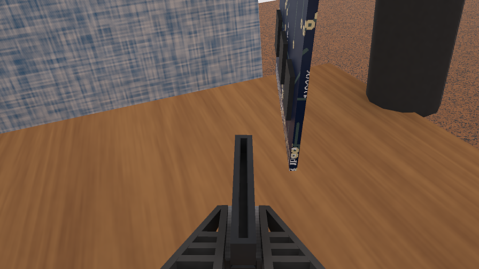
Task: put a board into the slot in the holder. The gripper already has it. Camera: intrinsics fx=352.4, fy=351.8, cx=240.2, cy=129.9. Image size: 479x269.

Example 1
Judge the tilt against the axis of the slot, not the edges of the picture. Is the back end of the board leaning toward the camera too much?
Yes
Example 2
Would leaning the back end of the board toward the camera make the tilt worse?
Yes
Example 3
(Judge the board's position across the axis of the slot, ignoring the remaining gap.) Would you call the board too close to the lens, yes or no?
No
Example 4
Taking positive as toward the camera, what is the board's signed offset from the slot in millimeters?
-3.7 mm
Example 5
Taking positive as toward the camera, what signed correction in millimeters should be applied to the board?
+3.7 mm
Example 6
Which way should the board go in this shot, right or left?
It should go left.
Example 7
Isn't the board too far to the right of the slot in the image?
Yes
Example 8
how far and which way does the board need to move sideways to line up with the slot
10.2 mm left
